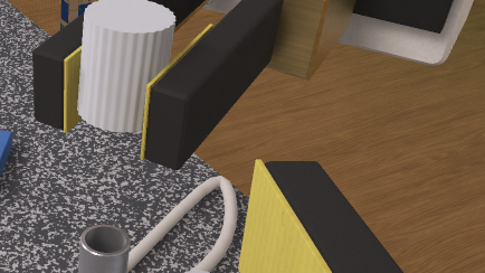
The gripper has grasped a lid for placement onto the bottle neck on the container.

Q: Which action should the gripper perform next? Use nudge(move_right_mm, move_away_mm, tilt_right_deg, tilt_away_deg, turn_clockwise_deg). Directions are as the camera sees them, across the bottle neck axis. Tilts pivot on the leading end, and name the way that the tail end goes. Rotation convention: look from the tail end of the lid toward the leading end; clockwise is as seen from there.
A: nudge(-0.3, 0.1, -1, -1, 0)
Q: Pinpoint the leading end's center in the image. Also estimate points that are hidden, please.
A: (119, 111)
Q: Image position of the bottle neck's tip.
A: (105, 239)
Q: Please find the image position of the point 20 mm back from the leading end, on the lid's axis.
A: (128, 30)
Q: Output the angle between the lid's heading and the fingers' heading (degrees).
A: 85 degrees
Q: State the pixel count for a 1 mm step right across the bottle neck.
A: 3.7
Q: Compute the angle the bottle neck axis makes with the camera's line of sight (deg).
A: 51 degrees
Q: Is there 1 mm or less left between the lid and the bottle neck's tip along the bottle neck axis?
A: no
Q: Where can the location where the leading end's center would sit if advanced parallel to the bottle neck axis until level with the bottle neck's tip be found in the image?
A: (106, 239)
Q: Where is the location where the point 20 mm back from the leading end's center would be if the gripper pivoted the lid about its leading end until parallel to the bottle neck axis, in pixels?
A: (127, 30)
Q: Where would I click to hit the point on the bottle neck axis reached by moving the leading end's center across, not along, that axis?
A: (118, 110)
